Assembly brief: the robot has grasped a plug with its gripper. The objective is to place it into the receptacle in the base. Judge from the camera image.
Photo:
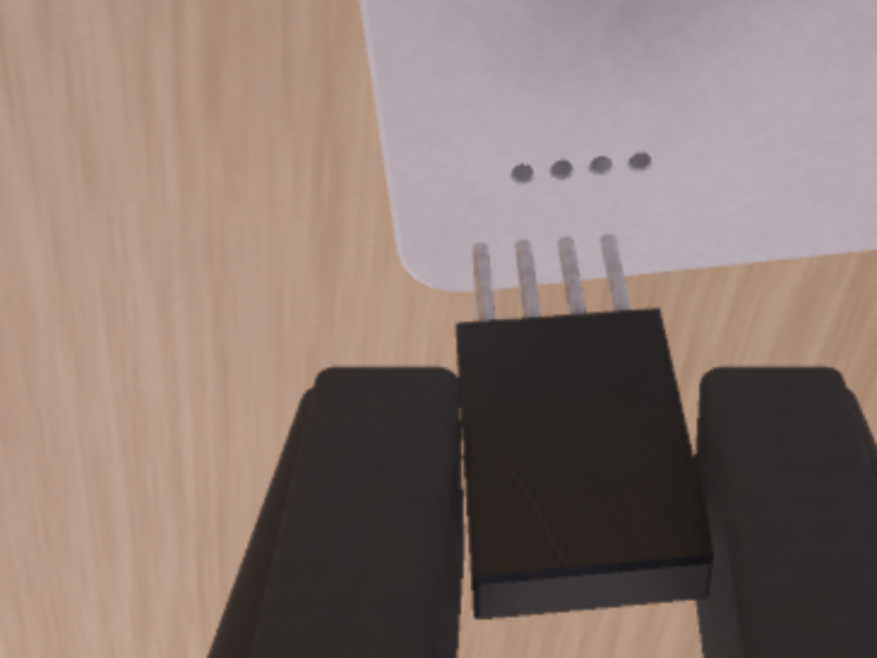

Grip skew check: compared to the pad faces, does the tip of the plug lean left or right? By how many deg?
left, 6°
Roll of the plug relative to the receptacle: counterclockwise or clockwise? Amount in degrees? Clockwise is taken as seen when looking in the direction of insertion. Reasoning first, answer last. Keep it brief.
Across its tip, its midline runs from (472, 248) to (615, 239)
Matched to the receptacle, that would run from (472, 251) to (615, 236)
So it's rolled about 3° clockwise
Answer: clockwise, 3°
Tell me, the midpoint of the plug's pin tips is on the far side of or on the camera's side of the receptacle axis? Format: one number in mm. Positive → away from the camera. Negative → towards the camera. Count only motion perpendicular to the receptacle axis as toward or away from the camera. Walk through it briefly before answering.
Tip at (544, 243), receptacle at (582, 167)
Gap along the axis ≈ 7.3 mm
Pushed straight in, it lands at (532, 160)
Its miss has a component of 15.4 px towards the camera
Scale that way ≈ 11.5 px/mm
Offset = 15.4 / 11.5 = 1.3 mm
Answer: -1.3
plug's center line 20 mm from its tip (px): (588, 551)
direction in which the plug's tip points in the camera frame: [-0.10, -0.60, 0.80]
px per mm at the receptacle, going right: 15.6
